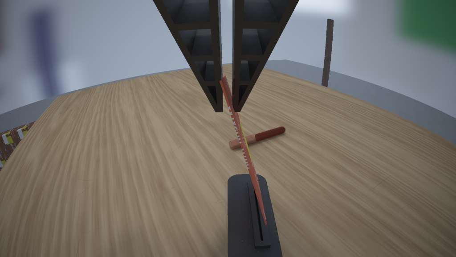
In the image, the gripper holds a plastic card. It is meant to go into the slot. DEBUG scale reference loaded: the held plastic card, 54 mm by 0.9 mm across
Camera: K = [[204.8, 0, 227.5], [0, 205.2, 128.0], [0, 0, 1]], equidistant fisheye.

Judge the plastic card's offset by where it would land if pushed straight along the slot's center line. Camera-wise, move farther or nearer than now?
Nearer

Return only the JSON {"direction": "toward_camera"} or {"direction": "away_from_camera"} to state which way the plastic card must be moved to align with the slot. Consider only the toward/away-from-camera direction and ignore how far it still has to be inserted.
{"direction": "toward_camera"}

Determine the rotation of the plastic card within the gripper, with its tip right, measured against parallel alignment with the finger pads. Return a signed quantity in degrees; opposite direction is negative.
17

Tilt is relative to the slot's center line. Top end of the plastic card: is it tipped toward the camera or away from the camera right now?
away

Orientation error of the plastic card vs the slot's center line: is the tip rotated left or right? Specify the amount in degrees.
Right, 19°

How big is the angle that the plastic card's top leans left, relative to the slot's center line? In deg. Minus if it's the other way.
19
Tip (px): (261, 198)
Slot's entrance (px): (257, 208)
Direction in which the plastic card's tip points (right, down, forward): [0.30, 0.91, 0.28]
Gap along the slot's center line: 7 mm
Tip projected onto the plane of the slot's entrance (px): (260, 205)
